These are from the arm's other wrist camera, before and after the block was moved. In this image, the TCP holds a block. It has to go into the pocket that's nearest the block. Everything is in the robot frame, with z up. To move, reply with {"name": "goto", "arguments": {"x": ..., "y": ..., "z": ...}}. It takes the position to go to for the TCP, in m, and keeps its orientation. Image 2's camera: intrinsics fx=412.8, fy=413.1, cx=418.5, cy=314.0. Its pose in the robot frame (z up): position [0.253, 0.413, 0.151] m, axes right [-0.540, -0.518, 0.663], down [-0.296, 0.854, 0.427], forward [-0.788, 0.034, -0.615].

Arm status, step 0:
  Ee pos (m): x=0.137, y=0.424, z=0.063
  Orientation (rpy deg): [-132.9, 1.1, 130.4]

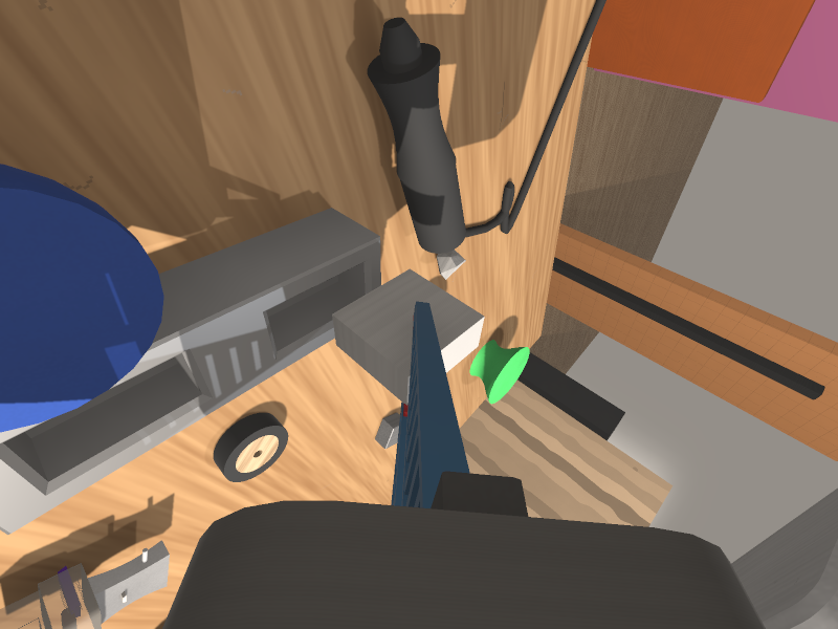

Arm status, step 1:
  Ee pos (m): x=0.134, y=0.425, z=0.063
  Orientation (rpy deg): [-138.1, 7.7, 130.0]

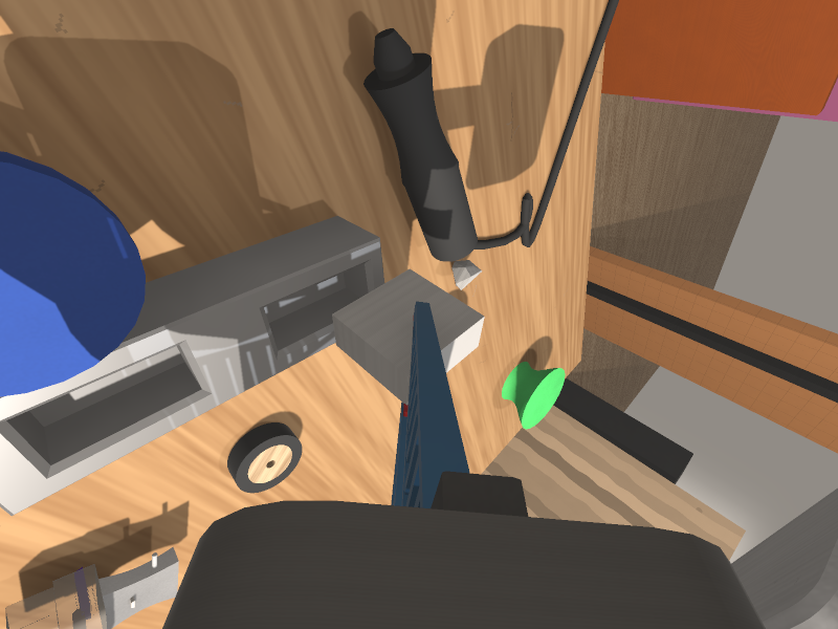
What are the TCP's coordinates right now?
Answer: x=0.134, y=0.425, z=0.063

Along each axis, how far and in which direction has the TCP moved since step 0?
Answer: x=-0.003, y=0.001, z=0.000

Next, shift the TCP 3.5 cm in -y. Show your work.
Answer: Now at x=0.134, y=0.425, z=0.063
Move by x=0.000, y=-0.035, z=0.000
x: 0.134 + 0.000 = 0.134
y: 0.425 - 0.035 = 0.390
z: 0.063 + 0.000 = 0.063
So: {"name": "goto", "arguments": {"x": 0.134, "y": 0.390, "z": 0.063}}

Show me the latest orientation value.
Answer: [-138.1, 7.7, 130.0]
